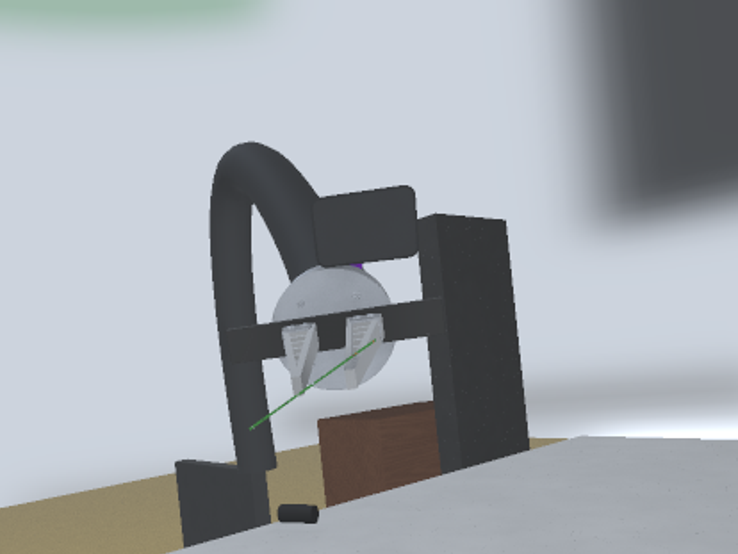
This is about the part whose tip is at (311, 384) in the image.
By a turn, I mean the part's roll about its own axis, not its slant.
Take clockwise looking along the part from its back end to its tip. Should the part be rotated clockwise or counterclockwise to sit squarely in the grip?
counterclockwise
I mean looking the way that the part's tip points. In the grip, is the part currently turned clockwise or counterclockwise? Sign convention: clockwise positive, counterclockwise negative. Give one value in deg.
28
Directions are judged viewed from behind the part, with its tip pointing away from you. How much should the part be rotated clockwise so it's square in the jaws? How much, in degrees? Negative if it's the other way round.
-28
